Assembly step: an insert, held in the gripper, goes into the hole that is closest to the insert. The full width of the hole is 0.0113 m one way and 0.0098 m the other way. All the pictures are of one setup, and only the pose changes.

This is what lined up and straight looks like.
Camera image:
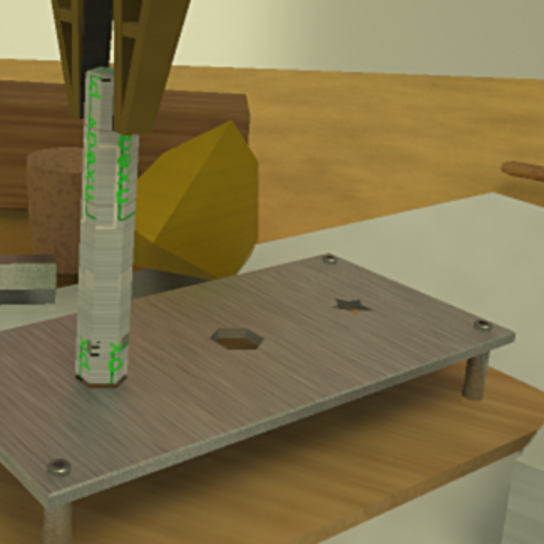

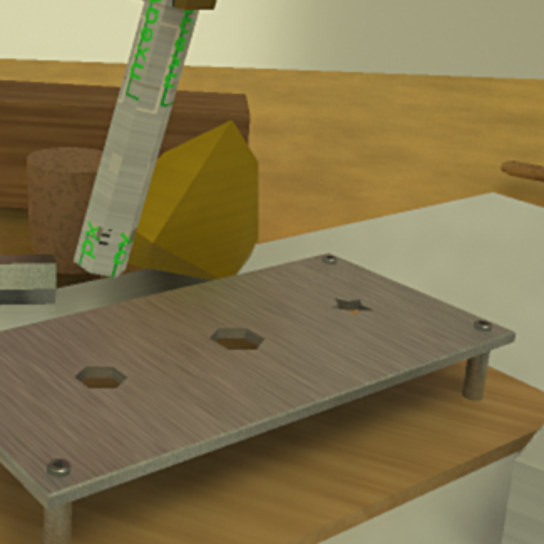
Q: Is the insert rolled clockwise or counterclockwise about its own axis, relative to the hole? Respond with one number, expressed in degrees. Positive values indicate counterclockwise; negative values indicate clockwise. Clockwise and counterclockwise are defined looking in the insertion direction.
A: 8
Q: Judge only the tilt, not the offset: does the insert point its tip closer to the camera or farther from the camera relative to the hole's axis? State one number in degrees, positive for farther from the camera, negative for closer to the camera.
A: -1
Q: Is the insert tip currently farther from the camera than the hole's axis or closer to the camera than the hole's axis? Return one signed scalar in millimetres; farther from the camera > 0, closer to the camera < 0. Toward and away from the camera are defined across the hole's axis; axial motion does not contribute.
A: -3.5
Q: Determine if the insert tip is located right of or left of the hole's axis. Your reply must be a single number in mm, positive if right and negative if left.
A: -1.4
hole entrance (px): (101, 377)
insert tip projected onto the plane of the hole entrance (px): (94, 385)

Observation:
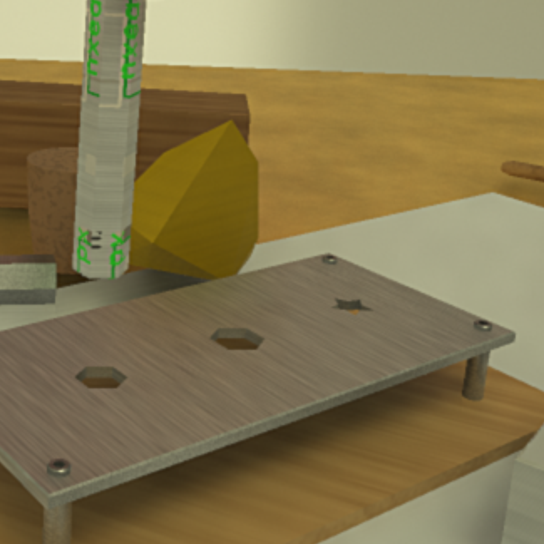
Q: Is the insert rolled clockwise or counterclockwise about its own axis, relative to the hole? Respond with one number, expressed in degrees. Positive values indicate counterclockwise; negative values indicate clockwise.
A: 3
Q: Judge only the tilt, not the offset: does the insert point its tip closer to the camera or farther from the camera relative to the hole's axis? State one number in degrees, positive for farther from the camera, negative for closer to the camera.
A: 1
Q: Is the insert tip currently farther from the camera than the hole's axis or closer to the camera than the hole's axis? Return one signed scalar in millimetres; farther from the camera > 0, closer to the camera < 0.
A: -8.8
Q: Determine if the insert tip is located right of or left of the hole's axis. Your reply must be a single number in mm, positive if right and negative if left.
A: -1.1
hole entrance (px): (101, 377)
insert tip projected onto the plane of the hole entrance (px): (94, 397)

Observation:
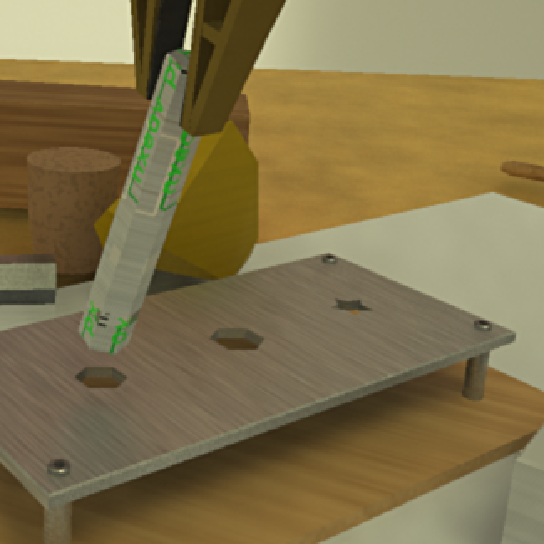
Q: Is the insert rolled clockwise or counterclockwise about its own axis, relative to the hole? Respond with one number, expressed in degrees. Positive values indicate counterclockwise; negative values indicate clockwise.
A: -4
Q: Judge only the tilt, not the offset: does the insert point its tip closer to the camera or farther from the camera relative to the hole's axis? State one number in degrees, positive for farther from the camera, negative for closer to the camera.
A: 12
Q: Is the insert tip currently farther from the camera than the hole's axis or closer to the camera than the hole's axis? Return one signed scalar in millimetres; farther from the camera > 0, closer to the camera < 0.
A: 0.1
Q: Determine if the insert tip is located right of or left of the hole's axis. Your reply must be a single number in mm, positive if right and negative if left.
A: 0.0
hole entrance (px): (101, 377)
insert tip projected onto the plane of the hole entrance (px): (101, 376)

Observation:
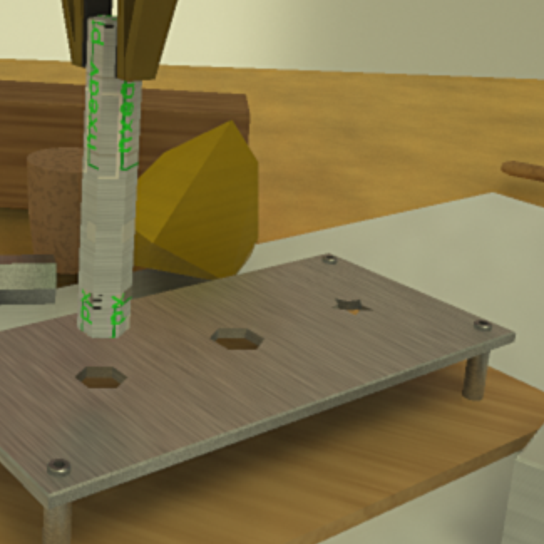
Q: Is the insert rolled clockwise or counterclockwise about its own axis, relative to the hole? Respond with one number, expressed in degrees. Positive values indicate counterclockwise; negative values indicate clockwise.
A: 0
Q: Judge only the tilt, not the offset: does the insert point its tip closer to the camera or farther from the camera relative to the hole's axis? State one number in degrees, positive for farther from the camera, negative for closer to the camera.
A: 0
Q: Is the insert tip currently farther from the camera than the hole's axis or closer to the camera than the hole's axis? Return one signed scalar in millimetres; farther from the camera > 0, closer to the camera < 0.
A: -0.1
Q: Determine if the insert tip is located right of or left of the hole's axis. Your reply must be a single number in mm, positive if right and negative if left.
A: 0.0
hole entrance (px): (101, 377)
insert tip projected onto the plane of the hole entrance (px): (101, 377)

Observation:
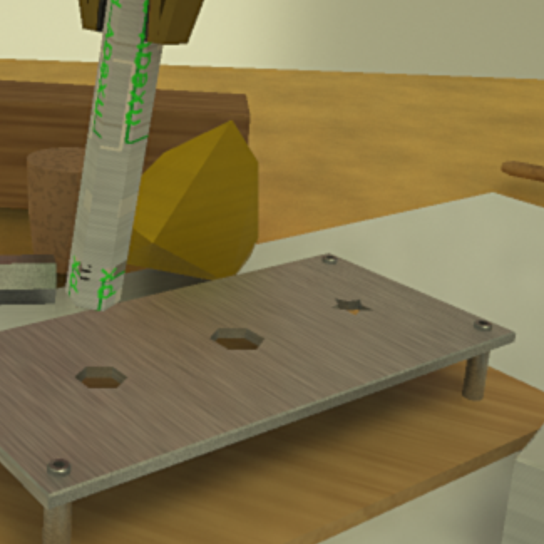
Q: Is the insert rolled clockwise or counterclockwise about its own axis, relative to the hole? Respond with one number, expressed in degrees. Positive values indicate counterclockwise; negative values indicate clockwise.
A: -9
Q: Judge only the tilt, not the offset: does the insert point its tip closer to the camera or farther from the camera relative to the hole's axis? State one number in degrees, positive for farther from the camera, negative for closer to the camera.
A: 8
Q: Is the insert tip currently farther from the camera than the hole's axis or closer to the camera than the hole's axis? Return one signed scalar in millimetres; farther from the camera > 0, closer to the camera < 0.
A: -7.7
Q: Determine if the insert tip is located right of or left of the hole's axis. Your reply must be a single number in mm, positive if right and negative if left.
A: -2.4
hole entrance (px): (101, 377)
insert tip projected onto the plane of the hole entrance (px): (88, 394)

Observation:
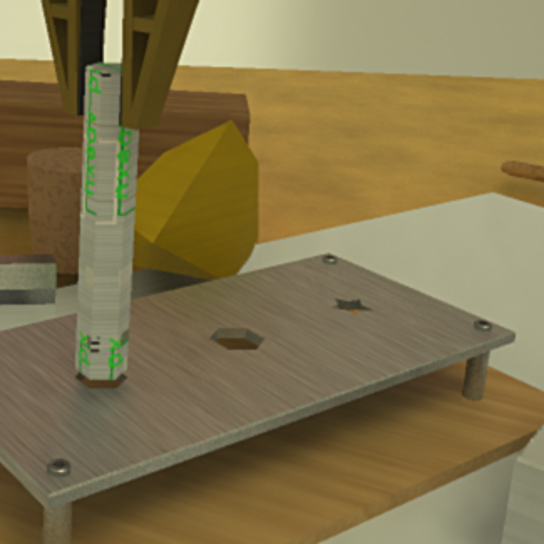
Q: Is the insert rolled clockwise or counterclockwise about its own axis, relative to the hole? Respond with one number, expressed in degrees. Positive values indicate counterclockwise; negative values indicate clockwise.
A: 0
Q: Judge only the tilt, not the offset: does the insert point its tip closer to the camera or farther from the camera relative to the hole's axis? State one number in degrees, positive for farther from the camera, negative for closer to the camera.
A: 0
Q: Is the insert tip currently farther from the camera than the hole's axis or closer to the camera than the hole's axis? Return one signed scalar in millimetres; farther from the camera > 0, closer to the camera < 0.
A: -0.1
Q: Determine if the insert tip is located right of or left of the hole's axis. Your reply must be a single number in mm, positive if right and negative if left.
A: -0.1
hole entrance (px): (101, 377)
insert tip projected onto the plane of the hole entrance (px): (100, 377)

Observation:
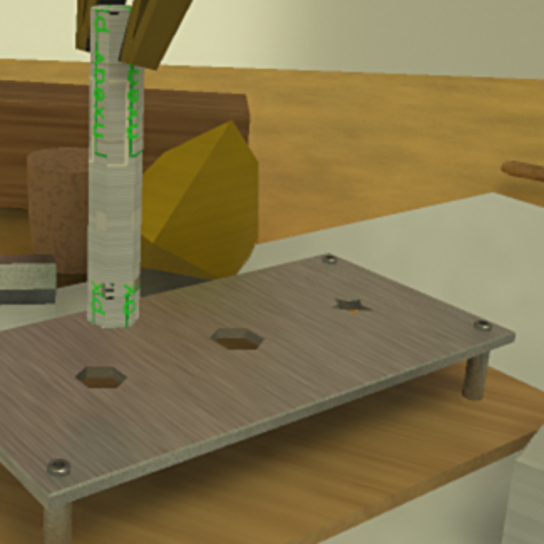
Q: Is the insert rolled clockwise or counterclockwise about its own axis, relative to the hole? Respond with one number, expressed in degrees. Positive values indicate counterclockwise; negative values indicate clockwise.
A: 8
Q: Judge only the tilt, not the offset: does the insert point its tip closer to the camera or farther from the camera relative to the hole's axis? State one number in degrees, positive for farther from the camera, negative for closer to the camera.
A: -2
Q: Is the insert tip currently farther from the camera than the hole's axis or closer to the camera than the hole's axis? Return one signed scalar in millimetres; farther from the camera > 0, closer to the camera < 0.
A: -0.2
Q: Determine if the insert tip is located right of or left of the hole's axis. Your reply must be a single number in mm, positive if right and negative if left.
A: 2.0
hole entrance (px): (101, 377)
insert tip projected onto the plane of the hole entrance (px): (110, 378)
